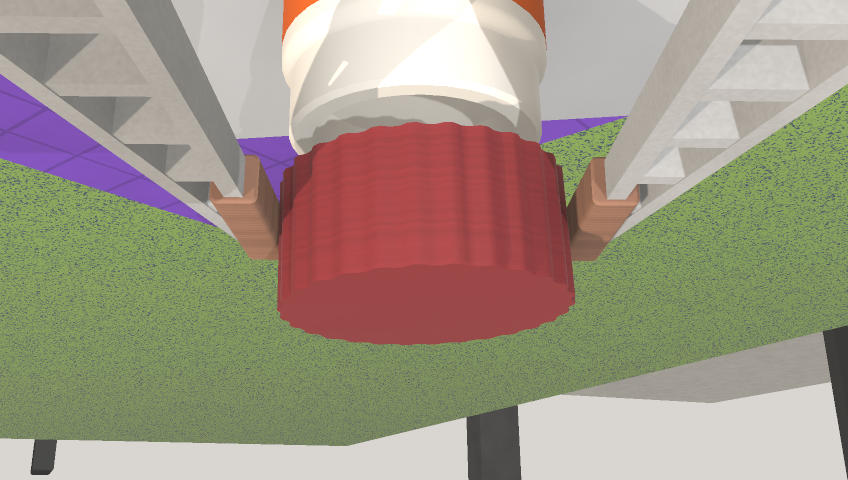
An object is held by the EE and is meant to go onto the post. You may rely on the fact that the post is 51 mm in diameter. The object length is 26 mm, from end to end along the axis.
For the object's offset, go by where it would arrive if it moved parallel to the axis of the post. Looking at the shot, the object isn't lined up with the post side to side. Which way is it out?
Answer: Right
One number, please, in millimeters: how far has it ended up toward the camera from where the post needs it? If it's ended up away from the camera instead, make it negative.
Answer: -3 mm
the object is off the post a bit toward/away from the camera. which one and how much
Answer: away, 3 mm
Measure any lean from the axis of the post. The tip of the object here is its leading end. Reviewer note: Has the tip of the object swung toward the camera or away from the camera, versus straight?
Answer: The tip has swung 2° away from the camera.
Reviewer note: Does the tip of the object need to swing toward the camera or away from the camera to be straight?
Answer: The tip needs to swing 2° toward the camera.
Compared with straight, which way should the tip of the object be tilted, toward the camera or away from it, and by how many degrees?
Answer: Toward the camera, 2°
